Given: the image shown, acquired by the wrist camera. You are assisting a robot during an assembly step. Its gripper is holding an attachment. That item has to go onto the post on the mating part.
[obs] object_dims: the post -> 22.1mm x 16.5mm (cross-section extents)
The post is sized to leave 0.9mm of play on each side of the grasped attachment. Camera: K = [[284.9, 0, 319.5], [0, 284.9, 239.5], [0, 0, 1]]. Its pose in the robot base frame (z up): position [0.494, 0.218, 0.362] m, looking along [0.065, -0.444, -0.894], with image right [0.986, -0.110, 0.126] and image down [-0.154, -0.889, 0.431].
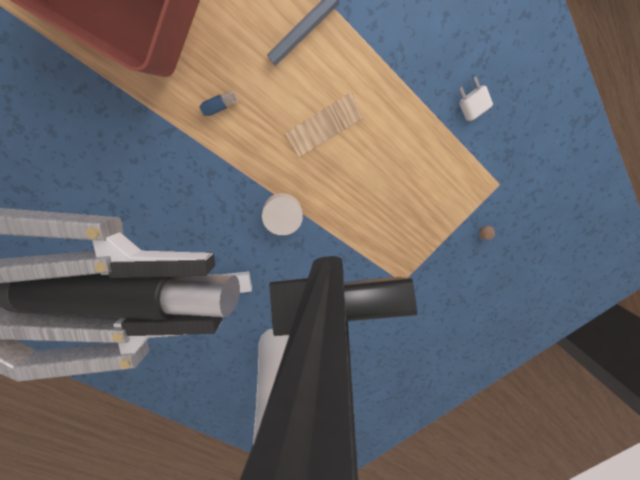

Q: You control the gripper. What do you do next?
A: Swing the attachment's rear end 7.6 degrees toward the bottom of the picture, pivoting on its leading end. Roll it 22.6 degrees anticlockwise, as seen from its rear end. Shift the attachment 3.4 mm toward the top of the picture and 7.2 mm away from the viewer. Then slide it straight on.
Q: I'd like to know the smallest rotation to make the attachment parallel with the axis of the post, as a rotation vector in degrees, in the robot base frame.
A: [1, -4, -7]
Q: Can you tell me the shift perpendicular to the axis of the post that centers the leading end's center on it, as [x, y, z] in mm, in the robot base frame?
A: [1.7, -2.0, -7.5]
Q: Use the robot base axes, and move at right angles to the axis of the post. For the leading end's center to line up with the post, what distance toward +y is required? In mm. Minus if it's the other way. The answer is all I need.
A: -2.0
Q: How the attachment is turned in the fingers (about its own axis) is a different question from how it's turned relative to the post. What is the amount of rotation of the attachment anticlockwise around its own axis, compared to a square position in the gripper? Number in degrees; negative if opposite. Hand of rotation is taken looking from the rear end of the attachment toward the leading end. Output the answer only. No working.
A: -22.6
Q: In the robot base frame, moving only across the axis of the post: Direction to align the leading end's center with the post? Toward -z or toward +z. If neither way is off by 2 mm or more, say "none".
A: -z
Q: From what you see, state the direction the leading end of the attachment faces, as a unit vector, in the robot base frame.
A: [-0.98, -0.05, -0.18]
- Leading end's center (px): (280, 305)
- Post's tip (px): (230, 295)
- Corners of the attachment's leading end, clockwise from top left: (268, 281), (285, 280), (289, 324), (273, 337)
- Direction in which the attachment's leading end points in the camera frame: [-0.99, 0.12, 0.12]
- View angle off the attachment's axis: 74.2 degrees
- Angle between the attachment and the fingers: 89.7 degrees
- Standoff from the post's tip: 25.7 mm
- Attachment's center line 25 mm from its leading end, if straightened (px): (338, 307)
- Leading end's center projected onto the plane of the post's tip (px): (222, 302)
